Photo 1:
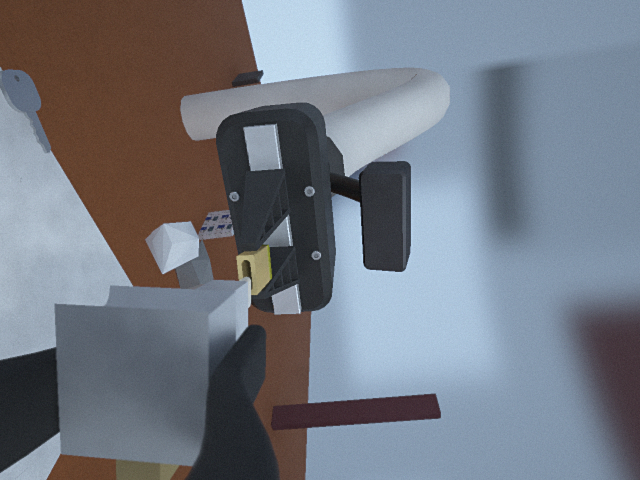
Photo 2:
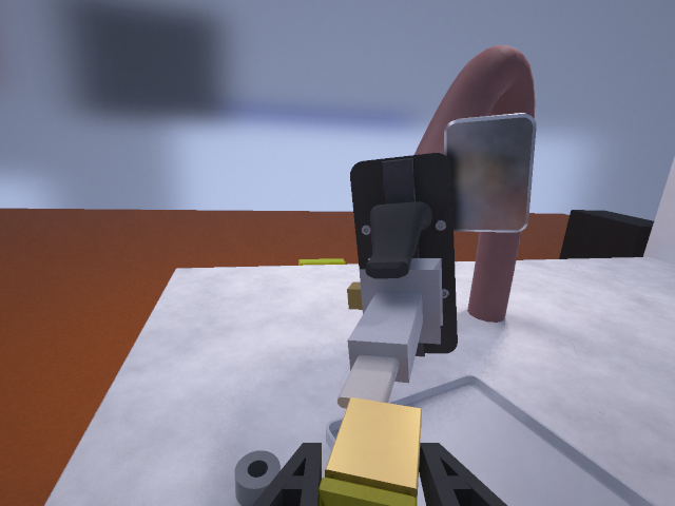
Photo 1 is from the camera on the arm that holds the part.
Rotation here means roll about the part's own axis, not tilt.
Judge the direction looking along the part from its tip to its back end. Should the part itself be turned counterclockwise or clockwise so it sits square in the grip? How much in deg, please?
counterclockwise, 1.2 degrees
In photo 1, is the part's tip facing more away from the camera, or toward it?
away
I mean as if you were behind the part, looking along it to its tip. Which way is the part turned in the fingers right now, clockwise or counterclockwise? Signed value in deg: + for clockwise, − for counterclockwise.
-1.2
